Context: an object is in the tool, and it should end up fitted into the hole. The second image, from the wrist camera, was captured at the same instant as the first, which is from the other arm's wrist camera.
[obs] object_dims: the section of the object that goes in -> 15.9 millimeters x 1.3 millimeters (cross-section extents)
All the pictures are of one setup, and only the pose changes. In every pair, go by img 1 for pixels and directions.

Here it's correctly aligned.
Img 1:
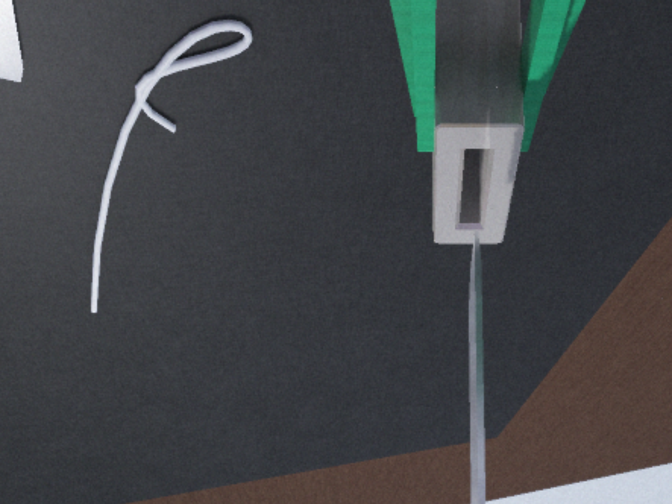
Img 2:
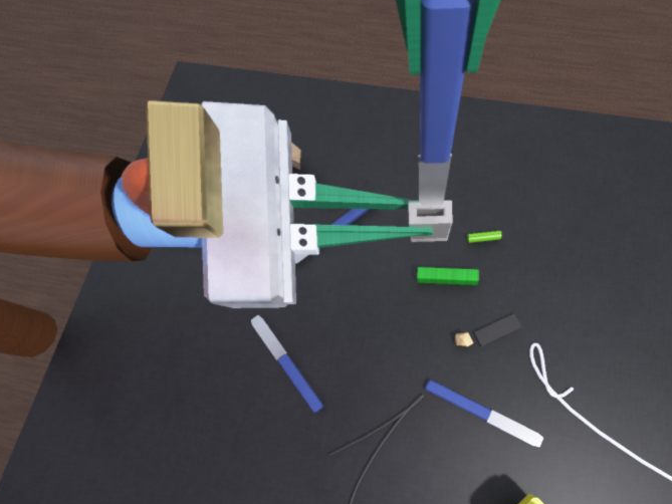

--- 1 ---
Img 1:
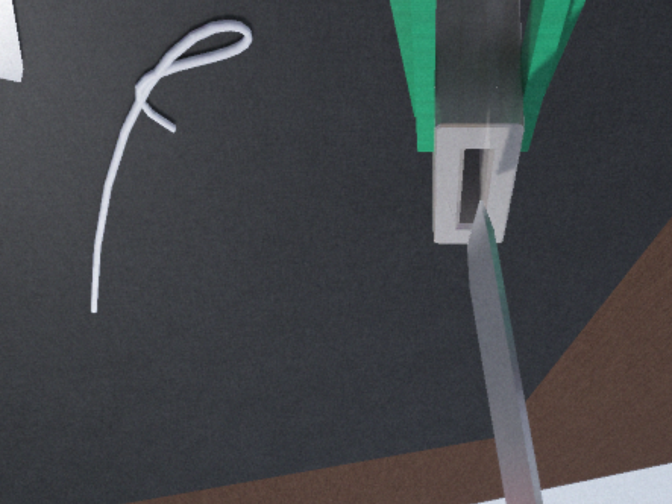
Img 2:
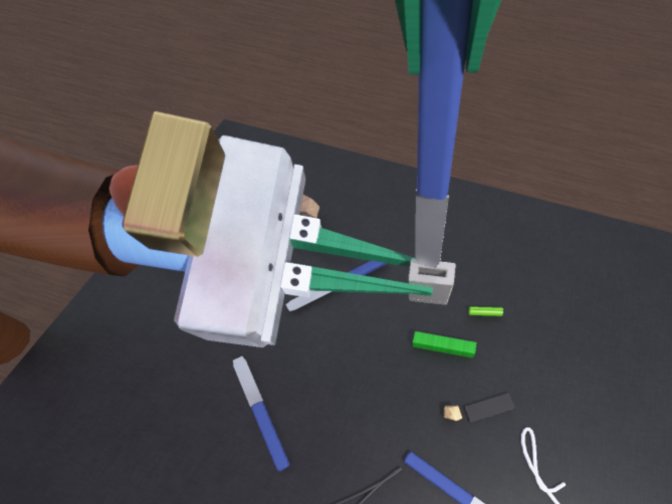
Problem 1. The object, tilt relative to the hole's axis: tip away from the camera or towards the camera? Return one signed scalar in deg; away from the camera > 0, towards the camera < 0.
0
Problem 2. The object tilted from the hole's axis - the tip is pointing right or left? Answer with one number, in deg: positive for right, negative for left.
-8
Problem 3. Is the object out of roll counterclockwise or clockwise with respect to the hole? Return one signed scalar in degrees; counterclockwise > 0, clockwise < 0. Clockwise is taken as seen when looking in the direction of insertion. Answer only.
-8
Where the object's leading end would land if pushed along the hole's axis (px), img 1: (473, 178)

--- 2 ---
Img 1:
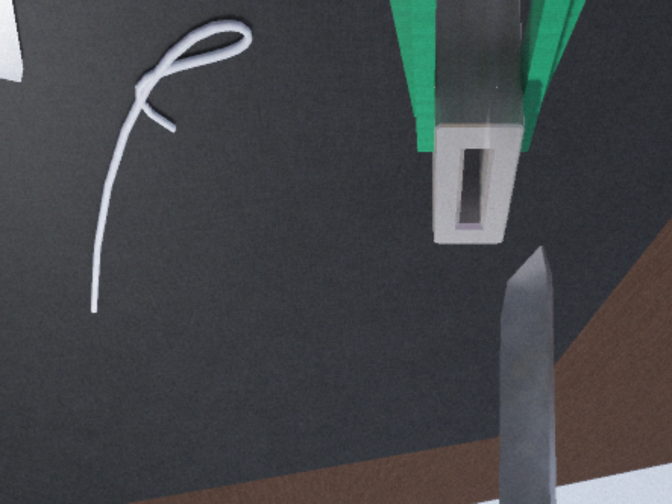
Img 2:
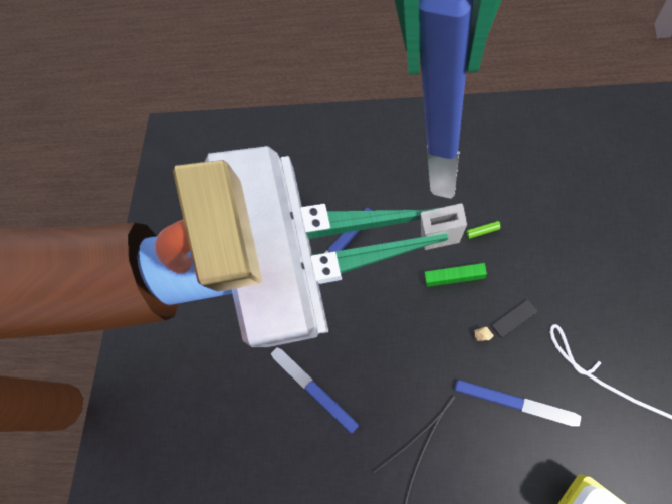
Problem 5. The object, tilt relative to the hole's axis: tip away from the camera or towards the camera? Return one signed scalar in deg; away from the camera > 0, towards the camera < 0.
4
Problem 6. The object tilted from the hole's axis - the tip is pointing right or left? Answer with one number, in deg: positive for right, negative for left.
1
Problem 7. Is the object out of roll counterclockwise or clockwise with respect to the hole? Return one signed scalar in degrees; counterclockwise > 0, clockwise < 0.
-25
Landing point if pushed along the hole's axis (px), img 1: (522, 193)
